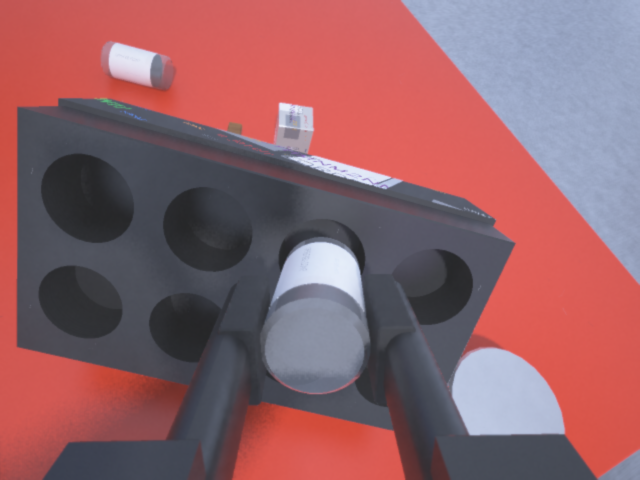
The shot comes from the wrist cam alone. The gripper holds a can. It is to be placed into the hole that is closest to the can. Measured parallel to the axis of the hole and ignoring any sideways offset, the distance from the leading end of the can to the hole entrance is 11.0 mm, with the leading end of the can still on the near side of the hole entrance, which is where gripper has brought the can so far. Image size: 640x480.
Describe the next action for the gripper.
It's lined up and straight, so push it straight in.
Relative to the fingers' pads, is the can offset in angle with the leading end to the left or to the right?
Right
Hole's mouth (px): [321, 260]
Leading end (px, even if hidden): [321, 271]
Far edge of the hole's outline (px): [321, 299]
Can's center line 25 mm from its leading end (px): [319, 297]
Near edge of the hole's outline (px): [322, 218]
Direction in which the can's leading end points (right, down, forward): [0.04, -0.31, 0.95]
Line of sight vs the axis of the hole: 23 degrees
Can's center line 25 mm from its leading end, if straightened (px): [321, 299]
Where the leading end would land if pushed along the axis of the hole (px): [321, 261]
